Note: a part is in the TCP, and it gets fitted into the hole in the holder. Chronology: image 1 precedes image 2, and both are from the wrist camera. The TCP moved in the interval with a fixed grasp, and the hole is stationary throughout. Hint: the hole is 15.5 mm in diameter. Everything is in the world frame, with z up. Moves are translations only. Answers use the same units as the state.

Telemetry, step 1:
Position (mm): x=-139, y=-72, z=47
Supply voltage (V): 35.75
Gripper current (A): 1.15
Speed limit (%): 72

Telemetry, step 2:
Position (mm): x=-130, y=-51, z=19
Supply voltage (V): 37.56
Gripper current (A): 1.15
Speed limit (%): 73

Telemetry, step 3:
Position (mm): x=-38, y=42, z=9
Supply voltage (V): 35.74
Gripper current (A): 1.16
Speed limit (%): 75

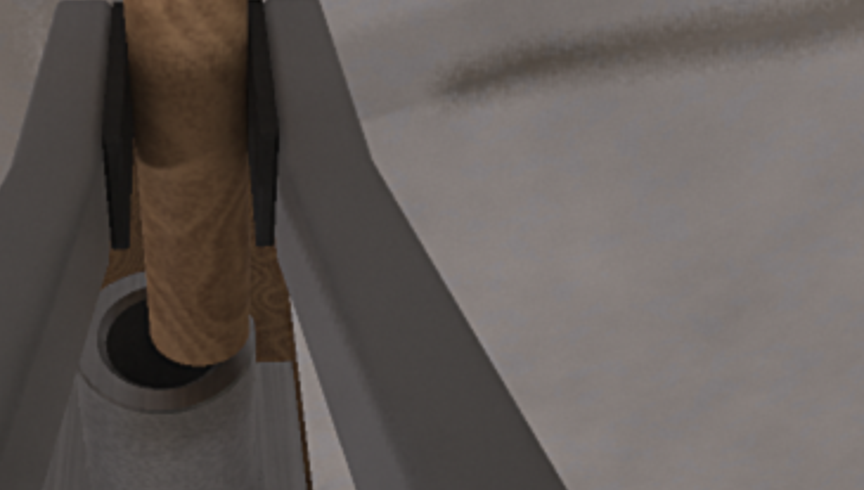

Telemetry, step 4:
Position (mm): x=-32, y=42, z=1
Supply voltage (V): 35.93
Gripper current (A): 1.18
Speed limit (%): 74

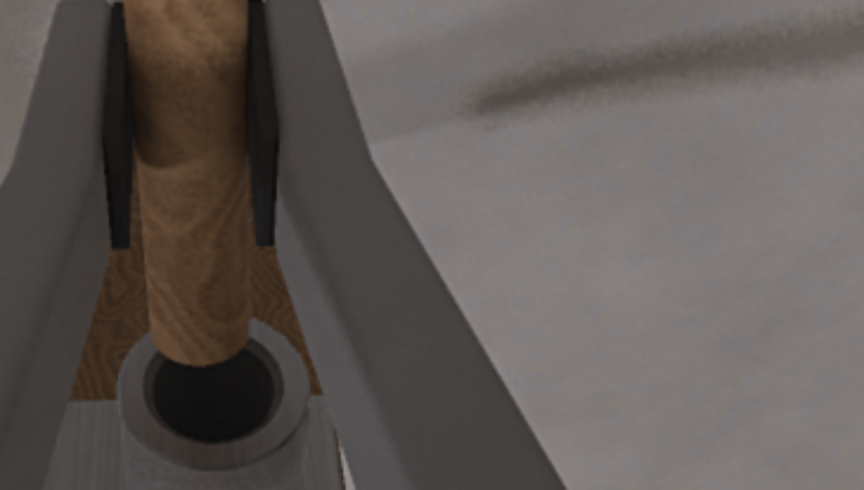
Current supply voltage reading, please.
35.93 V
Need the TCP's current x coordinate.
-32
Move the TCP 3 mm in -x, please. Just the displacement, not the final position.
x=-3, y=0, z=0
